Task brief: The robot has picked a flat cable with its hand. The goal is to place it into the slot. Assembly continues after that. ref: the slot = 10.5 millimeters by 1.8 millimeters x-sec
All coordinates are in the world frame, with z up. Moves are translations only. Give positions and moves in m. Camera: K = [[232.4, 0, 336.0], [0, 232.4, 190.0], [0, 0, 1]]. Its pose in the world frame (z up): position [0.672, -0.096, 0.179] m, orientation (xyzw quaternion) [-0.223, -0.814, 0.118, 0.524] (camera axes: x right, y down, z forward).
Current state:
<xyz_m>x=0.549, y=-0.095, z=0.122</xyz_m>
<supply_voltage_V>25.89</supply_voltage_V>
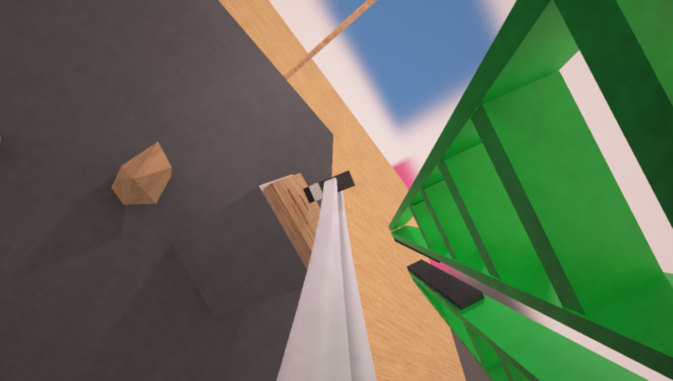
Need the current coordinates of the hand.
x=0.549, y=-0.095, z=0.122
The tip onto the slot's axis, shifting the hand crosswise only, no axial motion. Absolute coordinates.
x=0.549, y=-0.092, z=0.122
